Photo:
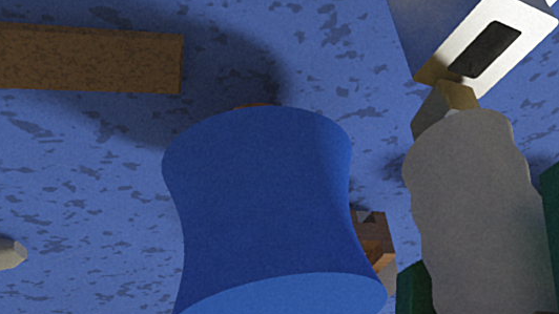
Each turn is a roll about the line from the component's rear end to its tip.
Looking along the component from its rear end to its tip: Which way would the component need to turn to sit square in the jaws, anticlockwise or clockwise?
clockwise
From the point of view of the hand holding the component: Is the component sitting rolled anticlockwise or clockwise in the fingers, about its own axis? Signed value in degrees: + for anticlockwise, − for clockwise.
5.8
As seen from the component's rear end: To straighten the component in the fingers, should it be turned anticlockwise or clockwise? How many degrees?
clockwise, 5.8 degrees
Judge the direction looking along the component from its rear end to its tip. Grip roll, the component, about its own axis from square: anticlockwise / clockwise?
anticlockwise
